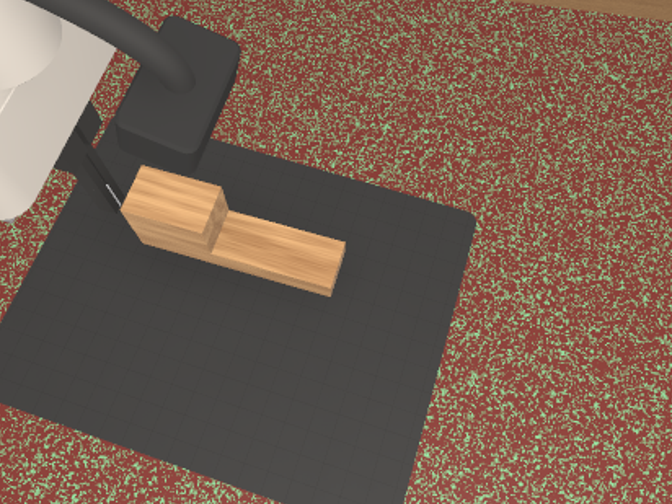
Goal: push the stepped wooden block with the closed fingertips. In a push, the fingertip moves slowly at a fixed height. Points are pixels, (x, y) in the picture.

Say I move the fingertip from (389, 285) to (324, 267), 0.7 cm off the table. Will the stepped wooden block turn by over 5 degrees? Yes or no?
No

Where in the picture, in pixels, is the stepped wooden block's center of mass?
(215, 229)

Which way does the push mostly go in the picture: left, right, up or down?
left
